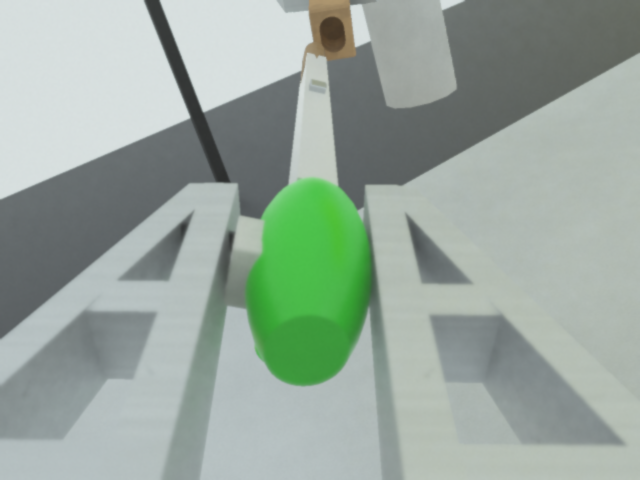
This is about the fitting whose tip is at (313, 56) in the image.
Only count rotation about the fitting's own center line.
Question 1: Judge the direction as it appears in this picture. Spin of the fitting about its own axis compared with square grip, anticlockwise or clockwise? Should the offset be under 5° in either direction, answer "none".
clockwise

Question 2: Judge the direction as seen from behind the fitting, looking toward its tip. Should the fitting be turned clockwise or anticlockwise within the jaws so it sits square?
anticlockwise
